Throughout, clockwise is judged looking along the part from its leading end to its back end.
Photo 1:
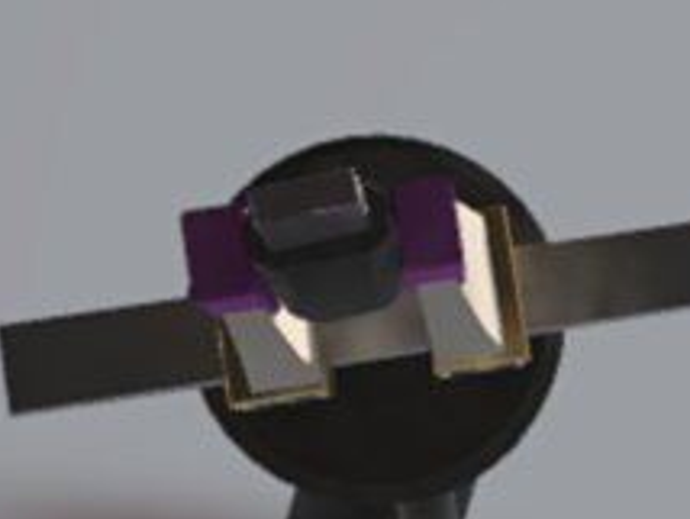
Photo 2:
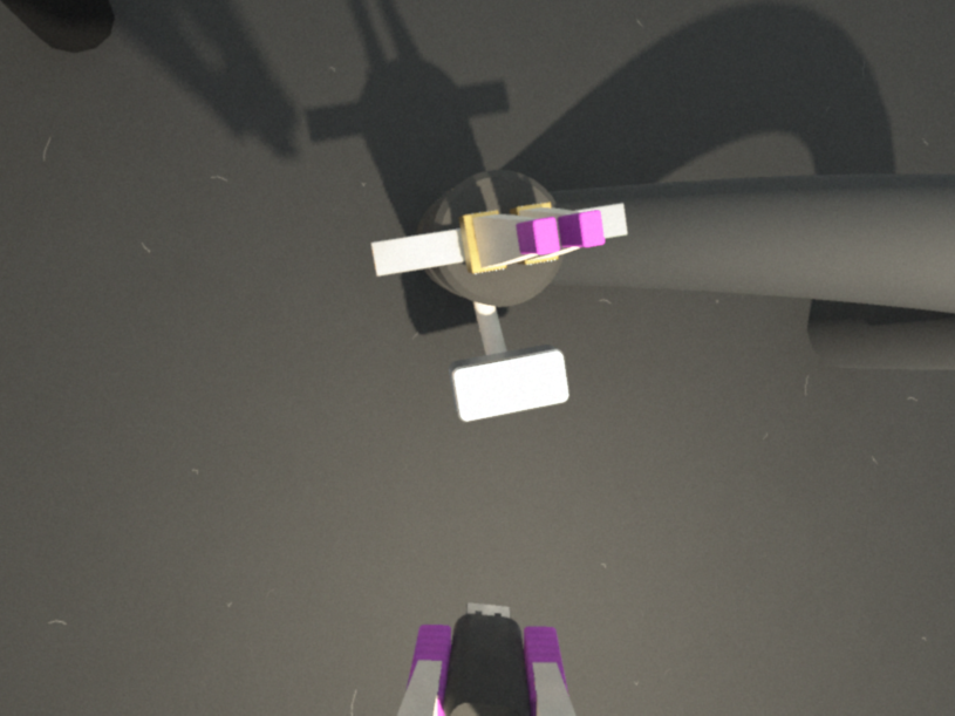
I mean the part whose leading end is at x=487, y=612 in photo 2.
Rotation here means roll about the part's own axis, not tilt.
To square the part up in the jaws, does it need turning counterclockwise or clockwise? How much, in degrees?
5° clockwise
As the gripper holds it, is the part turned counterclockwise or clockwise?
Counterclockwise
